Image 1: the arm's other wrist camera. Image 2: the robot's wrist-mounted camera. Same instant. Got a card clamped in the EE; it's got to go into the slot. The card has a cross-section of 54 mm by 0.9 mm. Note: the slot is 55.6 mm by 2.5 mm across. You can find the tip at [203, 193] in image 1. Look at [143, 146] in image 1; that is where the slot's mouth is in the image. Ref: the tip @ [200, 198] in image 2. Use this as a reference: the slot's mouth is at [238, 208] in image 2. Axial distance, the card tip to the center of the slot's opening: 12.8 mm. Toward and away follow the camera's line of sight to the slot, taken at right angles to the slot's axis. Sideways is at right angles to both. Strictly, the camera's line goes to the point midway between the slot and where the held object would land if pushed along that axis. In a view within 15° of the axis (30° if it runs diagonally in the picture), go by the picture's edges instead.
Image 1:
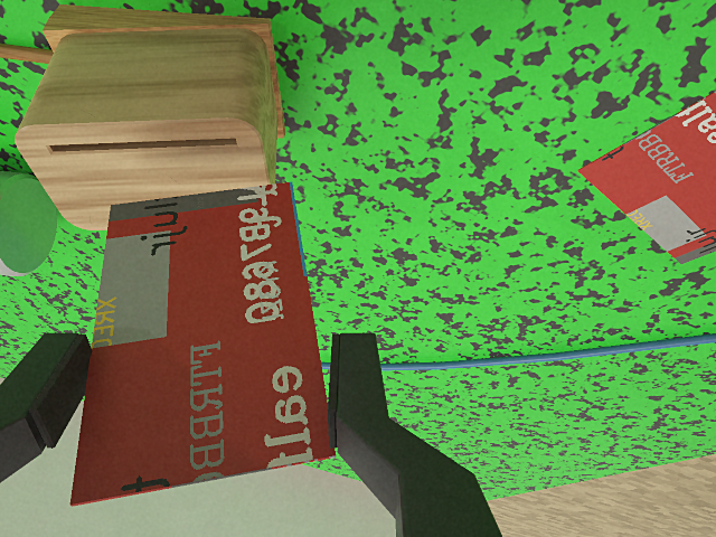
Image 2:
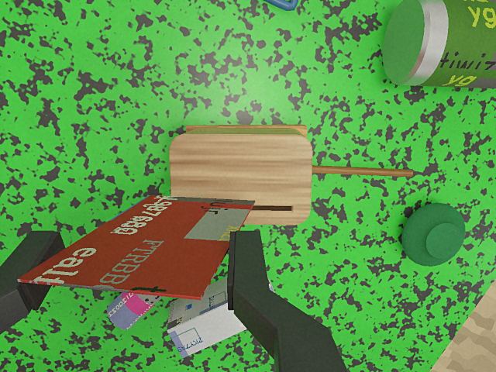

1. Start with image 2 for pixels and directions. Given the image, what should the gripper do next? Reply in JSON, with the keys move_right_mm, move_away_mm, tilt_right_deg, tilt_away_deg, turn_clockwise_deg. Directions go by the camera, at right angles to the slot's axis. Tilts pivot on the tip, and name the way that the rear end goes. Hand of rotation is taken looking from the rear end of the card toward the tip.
{"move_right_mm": 19.2, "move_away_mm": -0.3, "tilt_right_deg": 5, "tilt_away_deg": -5, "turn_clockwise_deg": 0}
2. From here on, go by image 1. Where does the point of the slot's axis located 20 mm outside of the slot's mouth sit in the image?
[131, 194]
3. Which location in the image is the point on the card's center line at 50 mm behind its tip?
[205, 333]
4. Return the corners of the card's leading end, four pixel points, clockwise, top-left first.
[115, 203], [287, 181], [287, 183], [116, 206]
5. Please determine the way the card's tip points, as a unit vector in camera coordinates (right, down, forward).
[-0.18, -0.77, 0.61]
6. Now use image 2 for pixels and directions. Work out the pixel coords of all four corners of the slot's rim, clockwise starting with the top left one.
[185, 204], [292, 206], [291, 211], [185, 209]
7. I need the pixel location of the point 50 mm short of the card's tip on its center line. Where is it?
[158, 238]
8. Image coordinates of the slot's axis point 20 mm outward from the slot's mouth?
[234, 219]
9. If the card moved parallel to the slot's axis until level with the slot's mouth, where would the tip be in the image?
[205, 192]
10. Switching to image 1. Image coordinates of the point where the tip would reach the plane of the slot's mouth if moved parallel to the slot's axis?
[207, 164]
